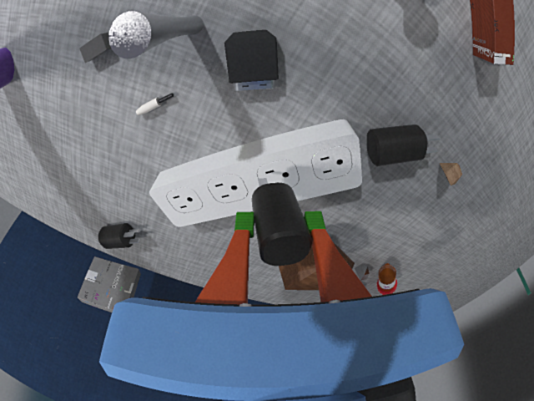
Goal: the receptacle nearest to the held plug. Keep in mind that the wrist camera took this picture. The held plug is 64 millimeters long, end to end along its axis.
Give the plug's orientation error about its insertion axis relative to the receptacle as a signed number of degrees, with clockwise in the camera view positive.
18°

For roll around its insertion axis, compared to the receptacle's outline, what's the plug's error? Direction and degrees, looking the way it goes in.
Clockwise 18°

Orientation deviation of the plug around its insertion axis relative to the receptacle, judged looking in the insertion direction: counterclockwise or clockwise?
clockwise

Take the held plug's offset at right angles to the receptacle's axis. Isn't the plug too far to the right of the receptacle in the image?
No

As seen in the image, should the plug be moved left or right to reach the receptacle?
Right

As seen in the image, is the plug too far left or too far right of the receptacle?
Too far left

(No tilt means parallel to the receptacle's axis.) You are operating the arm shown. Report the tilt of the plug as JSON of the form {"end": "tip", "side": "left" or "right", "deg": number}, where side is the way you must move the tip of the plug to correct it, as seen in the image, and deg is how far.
{"end": "tip", "side": "right", "deg": 9}

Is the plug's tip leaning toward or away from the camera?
It's leaning away from the camera.

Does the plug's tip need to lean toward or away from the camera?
It needs to lean toward the camera.
